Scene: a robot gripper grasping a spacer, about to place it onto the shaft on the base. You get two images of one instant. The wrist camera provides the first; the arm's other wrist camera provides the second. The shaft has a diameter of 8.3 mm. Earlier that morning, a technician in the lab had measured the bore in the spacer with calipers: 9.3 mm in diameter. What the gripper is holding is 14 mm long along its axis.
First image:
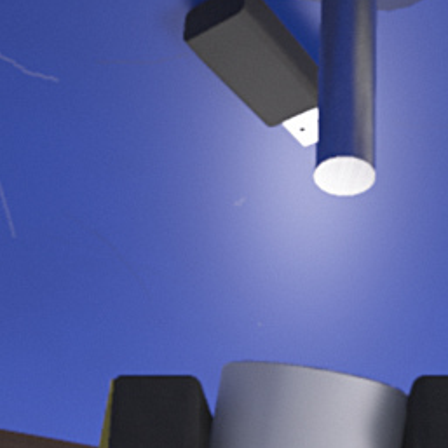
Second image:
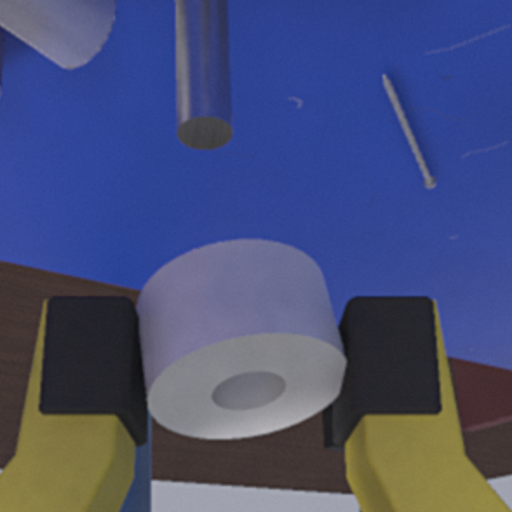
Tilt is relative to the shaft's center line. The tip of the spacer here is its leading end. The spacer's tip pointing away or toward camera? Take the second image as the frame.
away
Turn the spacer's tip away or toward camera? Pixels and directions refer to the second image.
toward
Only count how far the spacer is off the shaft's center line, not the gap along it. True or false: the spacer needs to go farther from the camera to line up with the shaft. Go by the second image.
True
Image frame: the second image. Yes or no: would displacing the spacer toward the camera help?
No
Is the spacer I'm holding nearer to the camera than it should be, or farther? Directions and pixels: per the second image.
It's nearer than it should be.
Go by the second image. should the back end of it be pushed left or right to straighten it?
left
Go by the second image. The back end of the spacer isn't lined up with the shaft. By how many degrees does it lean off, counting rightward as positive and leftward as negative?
+7°
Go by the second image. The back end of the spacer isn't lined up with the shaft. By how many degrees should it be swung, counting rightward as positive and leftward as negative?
-7°
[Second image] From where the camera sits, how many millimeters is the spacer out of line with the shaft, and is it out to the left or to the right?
3.0 mm, to the right
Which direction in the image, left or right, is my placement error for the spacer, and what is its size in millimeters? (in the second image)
Right, 3.0 mm
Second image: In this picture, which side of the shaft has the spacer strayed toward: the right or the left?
It has strayed toward the right.
